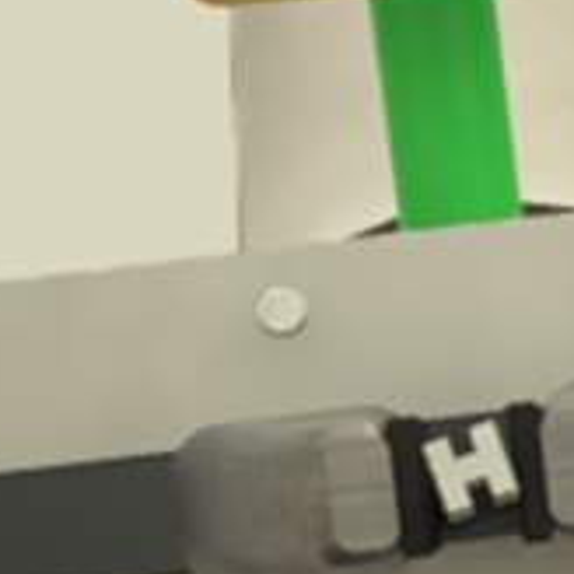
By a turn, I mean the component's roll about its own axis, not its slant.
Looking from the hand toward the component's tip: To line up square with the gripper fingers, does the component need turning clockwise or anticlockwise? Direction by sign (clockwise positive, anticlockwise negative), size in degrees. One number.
-13
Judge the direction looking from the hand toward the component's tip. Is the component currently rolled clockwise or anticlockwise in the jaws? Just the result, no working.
Clockwise
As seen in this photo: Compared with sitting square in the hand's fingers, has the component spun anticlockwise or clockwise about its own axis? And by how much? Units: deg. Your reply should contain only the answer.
Anticlockwise, 13 degrees
